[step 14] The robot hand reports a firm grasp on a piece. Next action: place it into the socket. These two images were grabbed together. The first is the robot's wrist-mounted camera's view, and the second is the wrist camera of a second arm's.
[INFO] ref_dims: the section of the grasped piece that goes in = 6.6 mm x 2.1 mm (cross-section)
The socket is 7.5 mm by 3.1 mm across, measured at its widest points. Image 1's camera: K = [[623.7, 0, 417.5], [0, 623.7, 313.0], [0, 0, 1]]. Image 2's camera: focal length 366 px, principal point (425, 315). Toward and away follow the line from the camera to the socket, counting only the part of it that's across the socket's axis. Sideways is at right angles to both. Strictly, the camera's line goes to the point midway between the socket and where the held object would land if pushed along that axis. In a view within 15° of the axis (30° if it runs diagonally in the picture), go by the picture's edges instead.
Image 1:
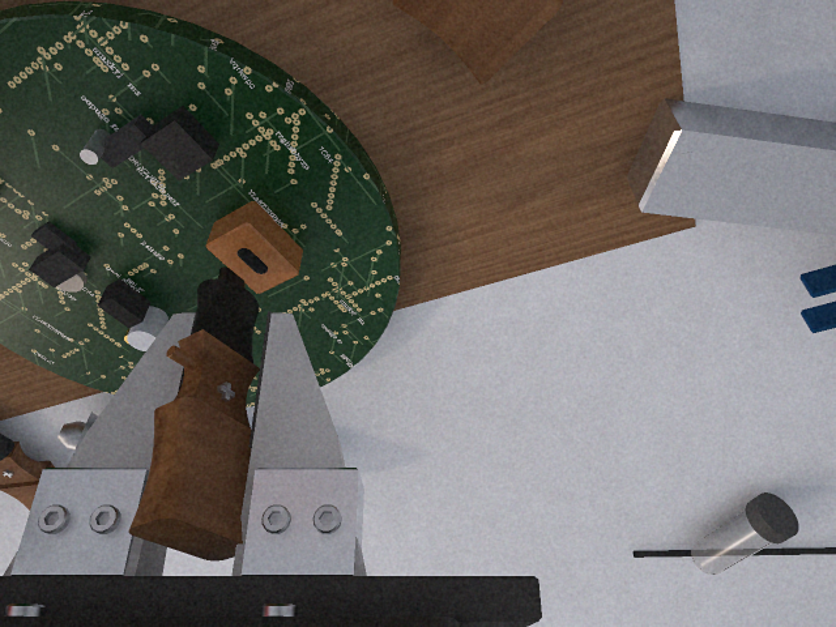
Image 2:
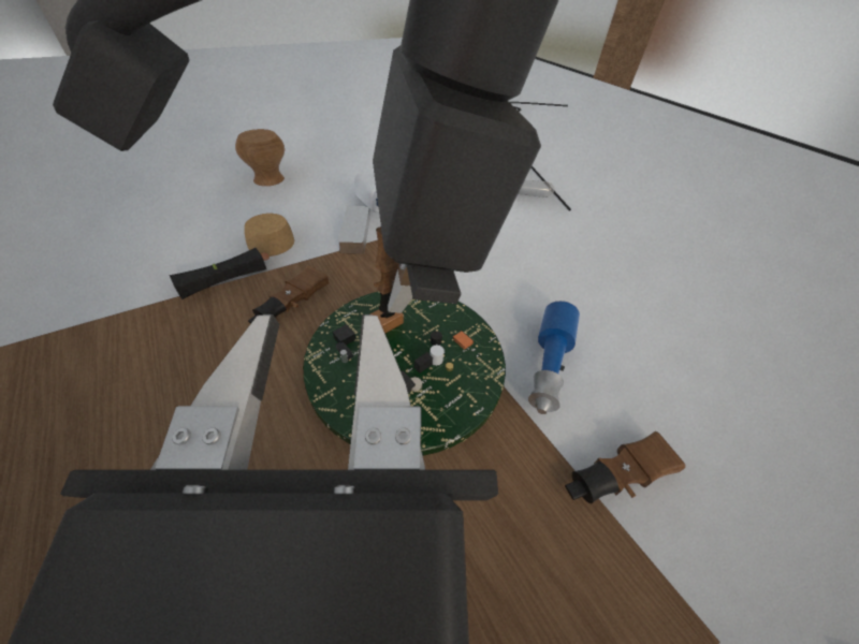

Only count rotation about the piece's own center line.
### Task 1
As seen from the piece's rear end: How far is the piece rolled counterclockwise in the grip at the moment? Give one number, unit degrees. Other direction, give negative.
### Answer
30

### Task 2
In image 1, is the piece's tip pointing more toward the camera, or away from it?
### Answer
away

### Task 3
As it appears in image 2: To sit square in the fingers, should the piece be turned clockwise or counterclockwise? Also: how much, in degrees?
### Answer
clockwise, 30°
